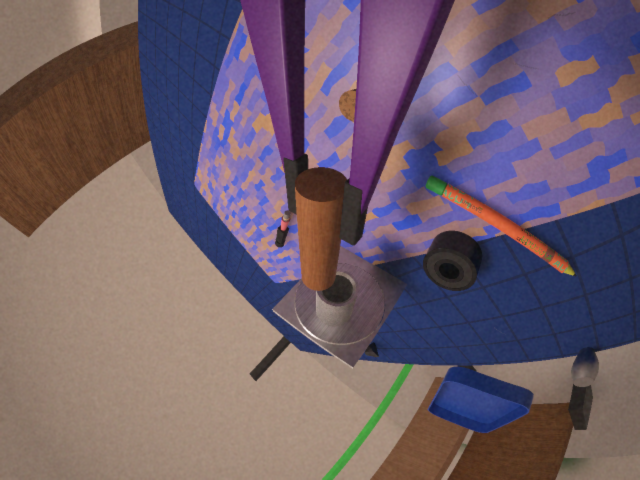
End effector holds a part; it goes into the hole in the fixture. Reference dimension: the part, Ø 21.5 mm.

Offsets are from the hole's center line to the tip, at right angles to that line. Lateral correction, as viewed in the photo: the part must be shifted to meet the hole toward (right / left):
Right
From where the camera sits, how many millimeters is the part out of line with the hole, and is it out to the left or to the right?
13.6 mm, to the left
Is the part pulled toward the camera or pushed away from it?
pulled
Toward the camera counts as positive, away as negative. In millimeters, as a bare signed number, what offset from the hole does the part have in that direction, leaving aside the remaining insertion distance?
9.0
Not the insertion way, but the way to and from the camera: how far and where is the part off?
9.0 mm too close to the camera
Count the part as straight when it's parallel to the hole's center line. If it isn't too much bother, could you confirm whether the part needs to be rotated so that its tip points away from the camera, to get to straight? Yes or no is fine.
No
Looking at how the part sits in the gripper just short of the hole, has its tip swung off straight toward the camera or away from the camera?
Its tip has swung 3° away from the camera.
